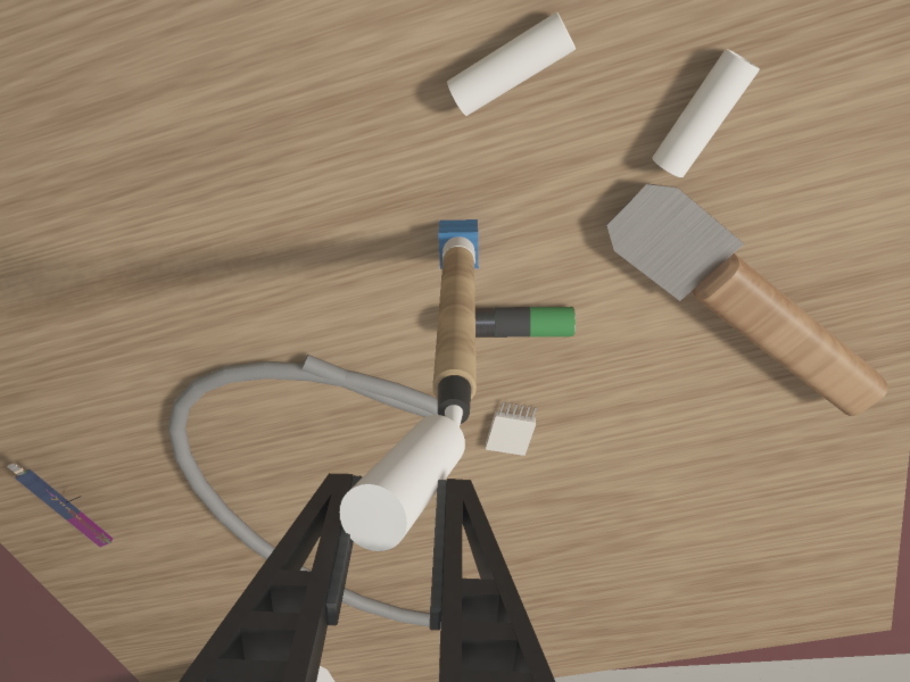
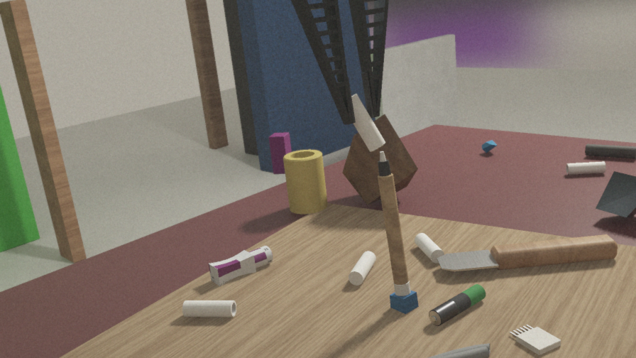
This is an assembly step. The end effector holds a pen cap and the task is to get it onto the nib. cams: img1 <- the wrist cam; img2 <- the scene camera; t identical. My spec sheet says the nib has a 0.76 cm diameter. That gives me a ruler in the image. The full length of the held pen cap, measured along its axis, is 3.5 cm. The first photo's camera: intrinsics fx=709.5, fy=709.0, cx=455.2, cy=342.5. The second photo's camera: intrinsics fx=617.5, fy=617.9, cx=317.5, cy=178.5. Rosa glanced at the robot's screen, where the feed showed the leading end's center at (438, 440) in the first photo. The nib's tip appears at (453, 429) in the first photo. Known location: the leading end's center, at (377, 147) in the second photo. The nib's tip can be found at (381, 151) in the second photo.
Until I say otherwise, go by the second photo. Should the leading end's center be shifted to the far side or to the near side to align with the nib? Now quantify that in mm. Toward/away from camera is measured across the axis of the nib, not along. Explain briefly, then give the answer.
The second photo: leading end at (377, 147), nib at (381, 151)
The first photo: leading end at (438, 440), nib at (453, 429)
Let g be the gap along the axis, d the offset away from the second photo's camera, and s the offset to the right in the second photo
s ≈ -1.9 mm
In the second photo it looks 3.1 mm out along the axis: 0.98 g + 0.19 d = 3.1
In the first photo it looks 2.4 mm out along the axis: 0.59 g - 0.62 d + 0.51 s = 2.4
Solving: g = 3.6 mm, d = -2.0 mm
So: far side, 2.0 mm
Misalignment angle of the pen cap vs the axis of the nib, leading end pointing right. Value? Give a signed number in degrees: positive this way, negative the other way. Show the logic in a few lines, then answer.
Leading end at (377, 147)
20 mm back along its center line: (361, 119)
If it were straight, that would be at (373, 115)
The difference has a component of 12.4 px left
At about 1.65 px/mm, that's 12.4 / 1.65 = 7.5 mm
Its back end leans asin(7.5 / 20) = 22° that way, so its leading end points right
So: 22
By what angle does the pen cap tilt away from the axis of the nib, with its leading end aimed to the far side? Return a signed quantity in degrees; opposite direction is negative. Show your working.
If it were straight, the pen cap would be seen about 79° from end-on
It's seen about 83° from end-on
Its back end leans 83 - 79 = 4° to the far side, so its leading end points to the near side
So: -4
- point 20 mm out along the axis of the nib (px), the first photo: (450, 496)
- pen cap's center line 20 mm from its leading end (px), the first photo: (405, 480)
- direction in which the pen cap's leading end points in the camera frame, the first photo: [0.27, -0.21, 0.94]
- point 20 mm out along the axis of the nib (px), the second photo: (377, 119)
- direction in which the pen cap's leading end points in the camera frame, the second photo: [0.52, 0.85, 0.12]
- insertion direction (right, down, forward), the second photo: [0.17, 0.96, 0.22]
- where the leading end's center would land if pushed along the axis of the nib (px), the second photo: (378, 152)
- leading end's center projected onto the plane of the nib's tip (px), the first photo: (439, 430)
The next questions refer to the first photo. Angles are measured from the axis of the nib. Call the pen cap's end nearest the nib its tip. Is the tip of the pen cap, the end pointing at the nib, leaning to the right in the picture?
Yes
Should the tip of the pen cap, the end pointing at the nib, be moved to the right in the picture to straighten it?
No
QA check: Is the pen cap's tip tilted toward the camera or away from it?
The tip is tilted 16° away from the camera.
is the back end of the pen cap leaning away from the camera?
no
